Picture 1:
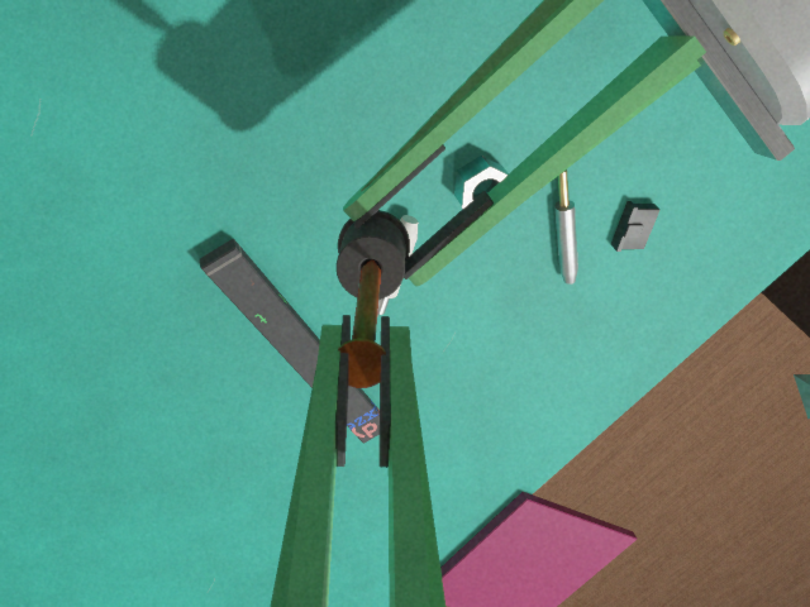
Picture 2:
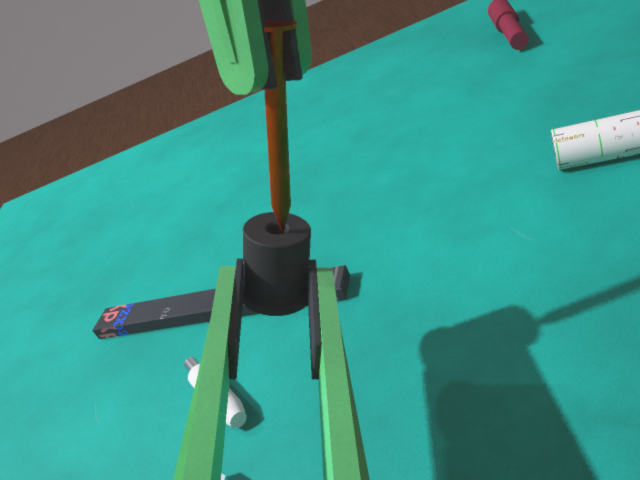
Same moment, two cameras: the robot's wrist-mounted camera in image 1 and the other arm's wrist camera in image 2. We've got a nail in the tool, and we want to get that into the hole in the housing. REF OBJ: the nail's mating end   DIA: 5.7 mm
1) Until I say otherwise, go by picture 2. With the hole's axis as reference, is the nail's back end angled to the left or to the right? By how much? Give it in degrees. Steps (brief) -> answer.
Tip at (282, 231)
50 mm back along its center line: (273, 58)
If it were straight, that would be at (286, 61)
The difference has a component of 13.2 px to the left
At about 3.97 px/mm, that's 13.2 / 3.97 = 3.3 mm
Its back end leans asin(3.3 / 50) = 4° that way, so its tip points to the right
Answer: left, 4 degrees
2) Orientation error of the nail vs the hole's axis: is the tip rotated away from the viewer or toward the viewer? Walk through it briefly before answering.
If it were straight, the nail would be seen about 59° from end-on
It's seen about 62° from end-on
Its back end leans 62 - 59 = 3° away from the viewer, so its tip points toward the viewer
Answer: toward
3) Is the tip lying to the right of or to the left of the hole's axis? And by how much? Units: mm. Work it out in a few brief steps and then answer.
Tip at (282, 231), hole at (277, 228)
Gap along the axis ≈ 0.2 mm
Pushed straight in, it lands at (282, 231)
Its miss has a component of 5.5 px to the right
Scale that way ≈ 3.38 px/mm
Offset = 5.5 / 3.38 = 1.6 mm
Answer: right, 1.6 mm
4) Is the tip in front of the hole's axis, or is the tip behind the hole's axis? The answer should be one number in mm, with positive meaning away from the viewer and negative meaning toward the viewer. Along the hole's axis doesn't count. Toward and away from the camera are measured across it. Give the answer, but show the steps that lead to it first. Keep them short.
Picture 2: tip at (282, 231), hole at (277, 228)
Picture 1: tip at (372, 260), hole at (370, 269)
Let g be the gap along the axis, d the offset away from picture 2's camera, and s the offset to the right in picture 2
s ≈ 1.6 mm
In picture 2 it looks -0.9 mm out along the axis: 0.86 g + 0.52 d = -0.9
In picture 1 it looks 0.1 mm across the axis (right is positive): -0.63 d - 0.78 s = 0.1
Solving: g = 0.2 mm, d = -2.1 mm
Answer: -2.1
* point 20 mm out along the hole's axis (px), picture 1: (366, 293)
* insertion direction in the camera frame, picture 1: [0.01, -0.37, 0.93]
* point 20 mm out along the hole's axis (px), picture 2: (278, 166)
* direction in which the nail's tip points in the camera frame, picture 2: [0.02, 0.87, 0.49]
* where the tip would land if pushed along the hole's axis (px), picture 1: (372, 260)
